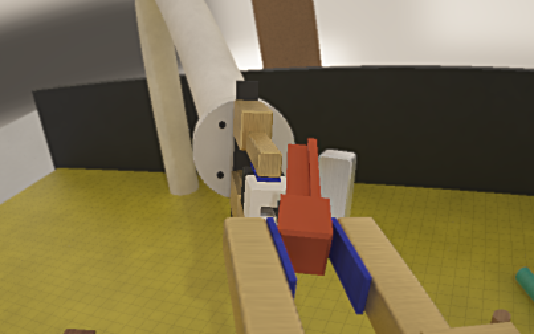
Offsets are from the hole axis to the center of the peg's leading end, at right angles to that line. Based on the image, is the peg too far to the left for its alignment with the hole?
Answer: No
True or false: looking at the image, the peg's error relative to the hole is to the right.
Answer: True
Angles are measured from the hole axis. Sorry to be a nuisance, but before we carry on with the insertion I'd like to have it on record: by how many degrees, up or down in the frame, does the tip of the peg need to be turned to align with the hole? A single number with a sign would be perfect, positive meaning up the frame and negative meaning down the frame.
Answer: -15.2°
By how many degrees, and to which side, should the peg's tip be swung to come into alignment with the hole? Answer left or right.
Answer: 9.4 degrees, left
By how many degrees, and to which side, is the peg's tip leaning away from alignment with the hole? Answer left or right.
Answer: 9.4 degrees, right
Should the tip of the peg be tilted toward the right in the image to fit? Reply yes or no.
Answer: no
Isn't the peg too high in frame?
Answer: Yes
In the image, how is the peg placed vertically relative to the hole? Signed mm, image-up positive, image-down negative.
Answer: +32.2 mm
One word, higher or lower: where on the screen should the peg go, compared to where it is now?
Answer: lower
